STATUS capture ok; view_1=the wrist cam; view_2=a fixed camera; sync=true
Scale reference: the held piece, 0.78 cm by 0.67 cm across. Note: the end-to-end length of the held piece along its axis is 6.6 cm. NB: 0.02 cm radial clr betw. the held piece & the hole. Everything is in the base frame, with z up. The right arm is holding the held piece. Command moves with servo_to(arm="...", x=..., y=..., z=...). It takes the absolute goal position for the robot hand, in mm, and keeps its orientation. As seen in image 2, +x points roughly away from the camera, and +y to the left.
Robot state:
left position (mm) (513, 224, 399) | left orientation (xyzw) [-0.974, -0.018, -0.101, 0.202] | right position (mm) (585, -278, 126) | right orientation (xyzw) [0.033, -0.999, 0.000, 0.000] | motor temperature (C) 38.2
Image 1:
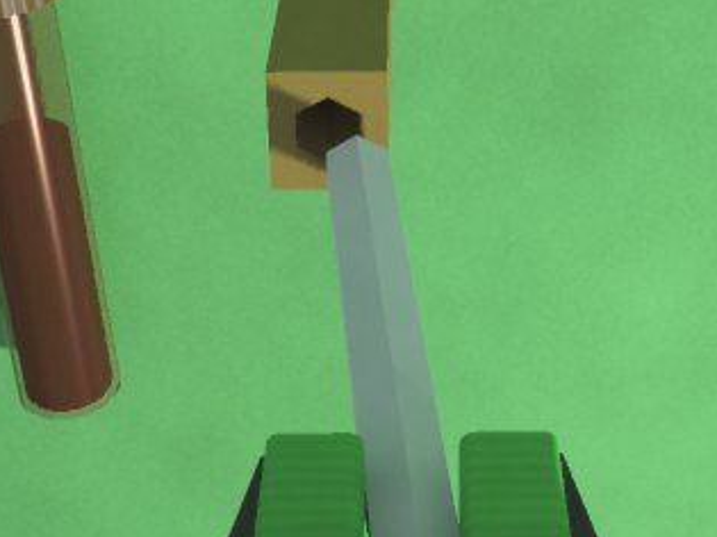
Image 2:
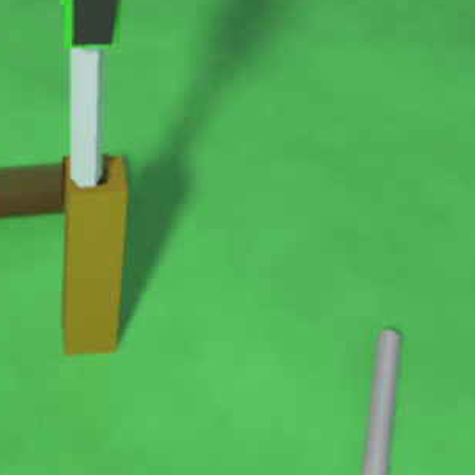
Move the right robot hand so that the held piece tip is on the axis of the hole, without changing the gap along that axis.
servo_to(arm="right", x=588, y=-281, z=126)
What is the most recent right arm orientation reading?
[0.033, -0.999, 0.000, 0.000]
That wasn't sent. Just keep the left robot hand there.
servo_to(arm="left", x=513, y=224, z=399)
